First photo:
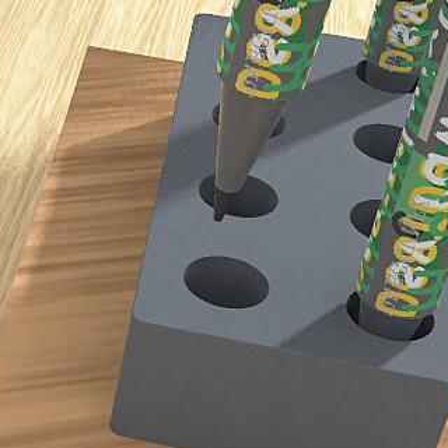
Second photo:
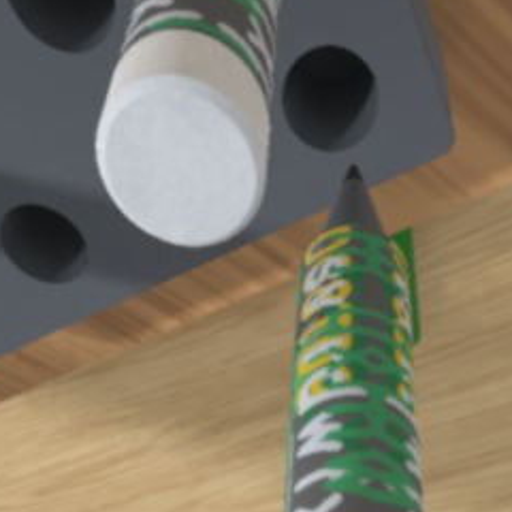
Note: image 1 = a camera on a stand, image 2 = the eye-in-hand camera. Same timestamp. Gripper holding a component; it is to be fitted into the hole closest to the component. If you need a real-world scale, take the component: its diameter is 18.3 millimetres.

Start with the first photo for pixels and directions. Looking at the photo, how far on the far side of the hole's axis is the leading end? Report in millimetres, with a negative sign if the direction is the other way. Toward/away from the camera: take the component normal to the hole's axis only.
-2.7

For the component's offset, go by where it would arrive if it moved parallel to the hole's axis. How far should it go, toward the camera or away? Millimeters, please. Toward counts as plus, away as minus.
-2.7 mm

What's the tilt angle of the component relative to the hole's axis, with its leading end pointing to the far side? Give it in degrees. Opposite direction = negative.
0

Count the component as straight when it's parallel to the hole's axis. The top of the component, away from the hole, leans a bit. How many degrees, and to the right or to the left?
3° to the right

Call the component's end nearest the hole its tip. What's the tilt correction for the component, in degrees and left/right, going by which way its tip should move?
3° right

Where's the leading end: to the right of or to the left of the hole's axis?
left

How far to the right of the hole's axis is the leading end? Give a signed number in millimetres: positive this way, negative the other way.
-5.0
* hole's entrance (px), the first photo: x=226, y=281
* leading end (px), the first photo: x=217, y=219
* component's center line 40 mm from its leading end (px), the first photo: x=264, y=63
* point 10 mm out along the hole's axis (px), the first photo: x=234, y=246
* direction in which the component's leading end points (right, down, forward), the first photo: [-0.10, 0.75, 0.65]
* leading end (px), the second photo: x=353, y=169
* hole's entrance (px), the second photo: x=330, y=101
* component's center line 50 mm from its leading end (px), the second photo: x=353, y=325
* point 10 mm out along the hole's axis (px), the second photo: x=330, y=127
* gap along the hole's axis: 18.1 mm
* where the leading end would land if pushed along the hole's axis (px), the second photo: x=352, y=121
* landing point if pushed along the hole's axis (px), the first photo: x=202, y=283

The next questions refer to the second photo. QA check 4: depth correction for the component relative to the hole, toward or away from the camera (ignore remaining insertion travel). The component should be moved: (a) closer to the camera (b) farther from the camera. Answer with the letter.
a

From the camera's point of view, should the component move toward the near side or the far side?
Toward the near side.
